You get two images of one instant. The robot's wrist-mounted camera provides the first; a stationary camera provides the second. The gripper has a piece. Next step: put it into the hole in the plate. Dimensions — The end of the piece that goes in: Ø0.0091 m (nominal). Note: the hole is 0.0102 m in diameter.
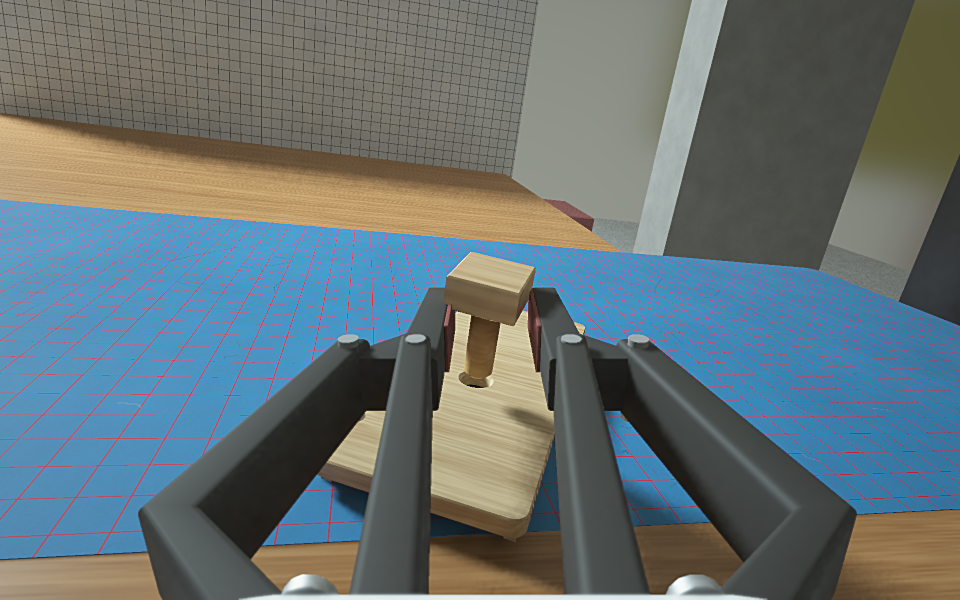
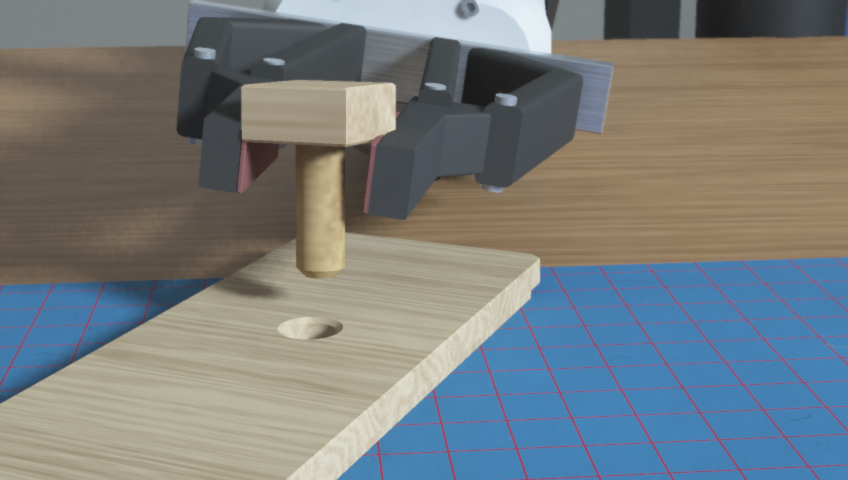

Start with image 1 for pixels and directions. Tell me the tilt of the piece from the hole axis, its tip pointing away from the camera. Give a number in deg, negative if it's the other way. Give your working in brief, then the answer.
If it were straight, the piece would be seen about 62° from end-on
It's seen about 55° from end-on
Its tail end leans 62 - 55 = 7° closer to the camera, so its tip points farther from the camera
So: 7
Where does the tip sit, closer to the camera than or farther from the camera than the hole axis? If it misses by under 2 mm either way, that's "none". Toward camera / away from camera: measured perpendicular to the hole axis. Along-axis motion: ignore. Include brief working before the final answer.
Image 1: tip at (477, 373), hole at (475, 379)
Image 2: tip at (320, 275), hole at (310, 327)
Let g be the gap along the axis, d the offset away from image 1's camera, and s the offset to the right in image 1
s ≈ 0.2 mm
In image 1 it looks 1.8 mm out along the axis: 0.88 g + 0.47 d = 1.8
In image 2 it looks 9.7 mm out along the axis: 0.94 g - 0.33 d + 0.09 s = 9.7
Solving: g = 7.0 mm, d = -9.3 mm
So: closer
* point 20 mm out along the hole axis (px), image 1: (483, 324)
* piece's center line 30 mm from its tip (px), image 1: (490, 289)
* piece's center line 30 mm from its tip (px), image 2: (320, 115)
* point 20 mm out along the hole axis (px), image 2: (307, 222)
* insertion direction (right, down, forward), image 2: [0.01, 0.96, 0.29]
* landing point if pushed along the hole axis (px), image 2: (321, 310)
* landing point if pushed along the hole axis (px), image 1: (474, 393)
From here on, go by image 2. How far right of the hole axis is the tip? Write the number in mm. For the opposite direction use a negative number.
2.2
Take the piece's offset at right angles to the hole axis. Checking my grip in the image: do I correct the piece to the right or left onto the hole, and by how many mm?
Left, 2.2 mm
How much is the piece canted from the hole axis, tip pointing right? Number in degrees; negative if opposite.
-1
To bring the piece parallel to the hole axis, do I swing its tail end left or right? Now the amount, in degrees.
left, 1 degree
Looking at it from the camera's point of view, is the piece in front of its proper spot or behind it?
behind
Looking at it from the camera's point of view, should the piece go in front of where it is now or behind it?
front
